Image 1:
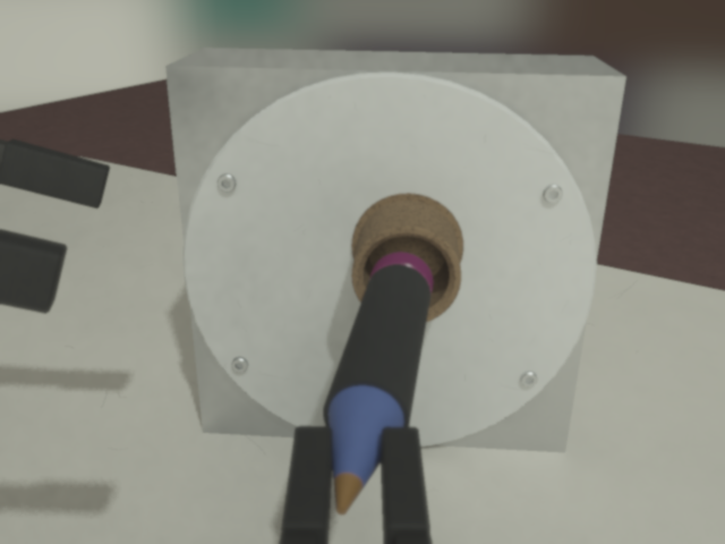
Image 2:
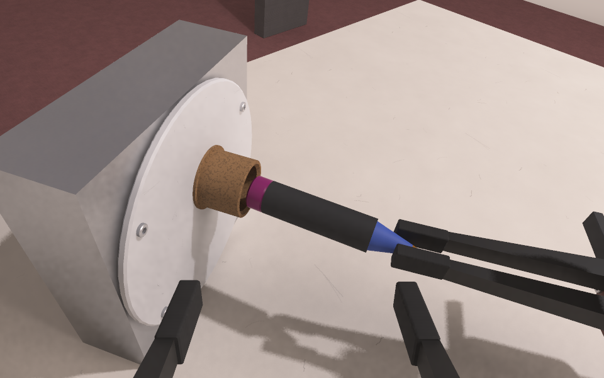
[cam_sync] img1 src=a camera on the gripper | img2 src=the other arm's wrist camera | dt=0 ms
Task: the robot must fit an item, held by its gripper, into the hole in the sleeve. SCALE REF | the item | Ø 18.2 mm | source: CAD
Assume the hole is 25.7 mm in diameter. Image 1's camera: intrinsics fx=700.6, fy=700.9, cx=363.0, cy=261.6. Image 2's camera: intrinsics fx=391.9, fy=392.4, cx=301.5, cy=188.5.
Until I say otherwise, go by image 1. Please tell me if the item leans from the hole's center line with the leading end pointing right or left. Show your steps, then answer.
Leading end at [402, 279]
50 mm back along its center line: [377, 372]
If it were straight, that would be at [397, 374]
The difference has a component of 19.8 px left
At about 4.39 px/mm, that's 19.8 / 4.39 = 4.5 mm
Its back end leans asin(4.5 / 50) = 5° that way, so its leading end points right
=> right
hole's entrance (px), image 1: [406, 278]
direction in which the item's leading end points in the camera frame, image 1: [0.16, -0.40, 0.90]
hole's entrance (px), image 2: [250, 189]
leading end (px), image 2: [252, 191]
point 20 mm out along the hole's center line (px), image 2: [284, 199]
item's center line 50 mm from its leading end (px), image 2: [339, 223]
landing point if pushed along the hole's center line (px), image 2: [249, 190]
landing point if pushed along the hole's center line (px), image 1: [402, 276]
